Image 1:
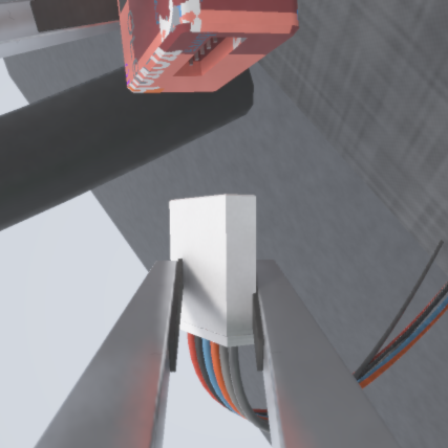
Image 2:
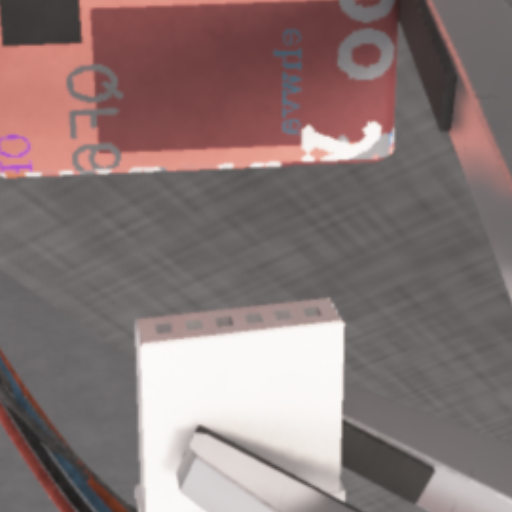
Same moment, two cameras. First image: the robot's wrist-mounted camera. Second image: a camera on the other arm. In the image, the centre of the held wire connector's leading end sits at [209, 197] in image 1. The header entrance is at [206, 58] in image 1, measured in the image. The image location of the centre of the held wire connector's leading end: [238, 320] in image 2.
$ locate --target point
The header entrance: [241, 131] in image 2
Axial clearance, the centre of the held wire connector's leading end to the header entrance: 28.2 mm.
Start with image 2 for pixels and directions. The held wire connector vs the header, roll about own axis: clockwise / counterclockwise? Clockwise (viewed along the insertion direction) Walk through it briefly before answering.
Across its leading end, its midline runs from [137, 331] to [336, 309]
Matched to the header, that would run from [137, 323] to [339, 316]
So it's rolled about 8° clockwise
So: Clockwise

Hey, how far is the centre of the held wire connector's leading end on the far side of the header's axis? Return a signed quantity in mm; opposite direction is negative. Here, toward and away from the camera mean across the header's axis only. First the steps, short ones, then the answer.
Image 2: leading end at [238, 320], header at [241, 131]
Image 1: leading end at [209, 197], header at [206, 58]
Let g be the gap along the axis, d the offset away from image 2's camera, and s the offset to the right in image 2
s ≈ -0.6 mm
In image 2 it looks 26.1 mm out along the axis: 0.89 g - 0.45 d = 26.1
In image 1 it looks -2.1 mm across the axis (right is positive): 0.96 d + 0.26 s = -2.1
Solving: g = 28.3 mm, d = -2.0 mm
So: -2.0

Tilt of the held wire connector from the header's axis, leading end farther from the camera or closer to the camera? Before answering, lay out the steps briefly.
Leading end at [238, 320]
10 mm back along its center line: [239, 382]
If it were straight, that would be at [239, 378]
The difference has a component of 4.0 px closer to the camera
At about 4.76 px/mm, that's 4.0 / 4.76 = 0.8 mm
Its tail end leans asin(0.8 / 10) = 5° that way, so its leading end points farther from the camera
So: Farther

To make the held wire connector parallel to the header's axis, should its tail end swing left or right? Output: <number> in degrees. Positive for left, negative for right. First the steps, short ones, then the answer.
Leading end at [238, 320]
10 mm back along its center line: [239, 382]
If it were straight, that would be at [239, 378]
The difference has a component of 0.5 px left
At about 7.06 px/mm, that's 0.5 / 7.06 = 0.1 mm
Its tail end leans asin(0.1 / 10) = 1° that way, so its leading end points right
So: -1

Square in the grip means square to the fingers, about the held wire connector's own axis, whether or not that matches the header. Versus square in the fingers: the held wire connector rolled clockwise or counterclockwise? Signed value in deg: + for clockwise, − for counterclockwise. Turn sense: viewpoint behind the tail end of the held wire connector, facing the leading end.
26
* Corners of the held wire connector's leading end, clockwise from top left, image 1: [169, 200], [225, 194], [255, 194], [195, 200]
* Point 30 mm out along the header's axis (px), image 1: [219, 205]
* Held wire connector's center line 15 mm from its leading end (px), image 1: [209, 267]
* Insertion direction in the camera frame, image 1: [-0.09, -0.98, -0.15]
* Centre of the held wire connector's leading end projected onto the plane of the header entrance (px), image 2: [236, 138]
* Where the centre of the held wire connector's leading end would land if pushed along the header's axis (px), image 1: [195, 59]

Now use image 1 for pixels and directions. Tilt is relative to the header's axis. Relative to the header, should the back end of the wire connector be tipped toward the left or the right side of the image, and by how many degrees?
Toward the right side, 5 degrees

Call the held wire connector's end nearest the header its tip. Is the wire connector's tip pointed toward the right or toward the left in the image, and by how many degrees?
Toward the right, 5°
